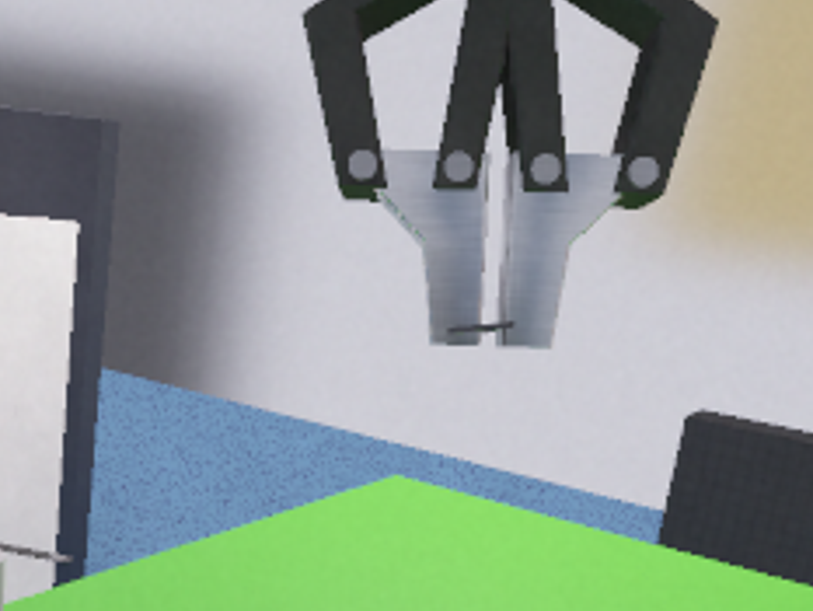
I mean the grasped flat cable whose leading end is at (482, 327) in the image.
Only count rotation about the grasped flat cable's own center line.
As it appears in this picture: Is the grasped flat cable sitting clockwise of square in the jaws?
no
